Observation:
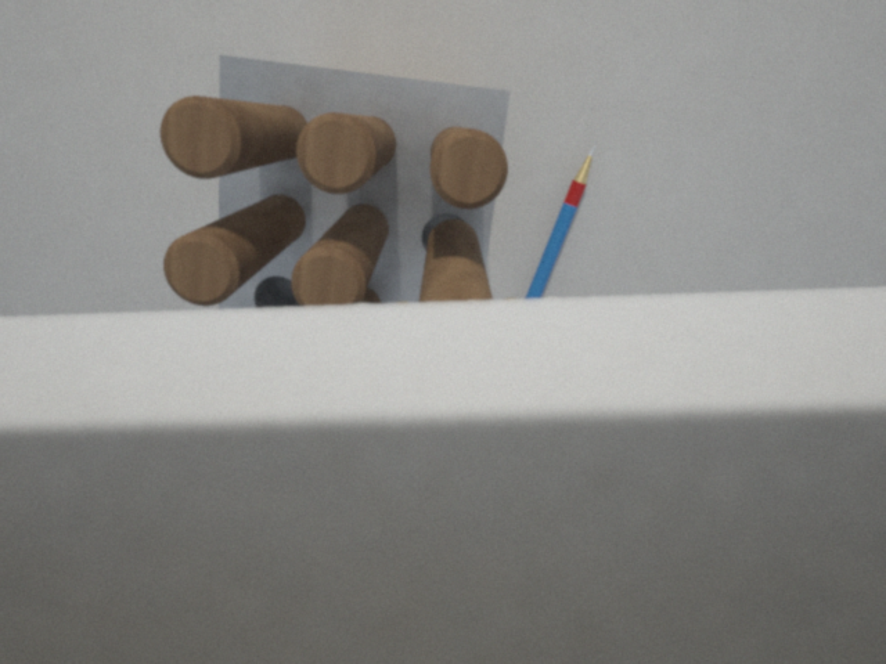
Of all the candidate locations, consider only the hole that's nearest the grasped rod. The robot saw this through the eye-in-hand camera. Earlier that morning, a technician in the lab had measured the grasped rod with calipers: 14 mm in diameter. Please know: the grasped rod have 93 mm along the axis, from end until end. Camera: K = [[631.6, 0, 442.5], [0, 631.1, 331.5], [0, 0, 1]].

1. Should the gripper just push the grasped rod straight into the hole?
Not yet. Move the grasped rod 1.8 mm to the left. Then guide it straight in.
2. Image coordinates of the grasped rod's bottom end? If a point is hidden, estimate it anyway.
[453, 243]
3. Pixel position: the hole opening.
[446, 238]
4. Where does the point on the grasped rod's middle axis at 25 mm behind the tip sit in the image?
[454, 264]
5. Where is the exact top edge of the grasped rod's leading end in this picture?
[453, 223]
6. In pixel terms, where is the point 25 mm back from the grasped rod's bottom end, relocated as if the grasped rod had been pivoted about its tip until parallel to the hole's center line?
[456, 262]
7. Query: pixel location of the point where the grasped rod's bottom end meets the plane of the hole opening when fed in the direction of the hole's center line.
[452, 238]
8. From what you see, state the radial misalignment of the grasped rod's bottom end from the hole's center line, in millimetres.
1.8
